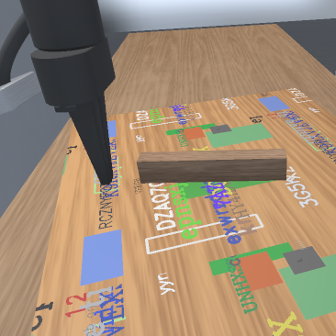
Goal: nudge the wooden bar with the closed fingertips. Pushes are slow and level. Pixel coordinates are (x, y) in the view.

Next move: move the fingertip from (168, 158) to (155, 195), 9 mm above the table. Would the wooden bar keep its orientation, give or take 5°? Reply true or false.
false
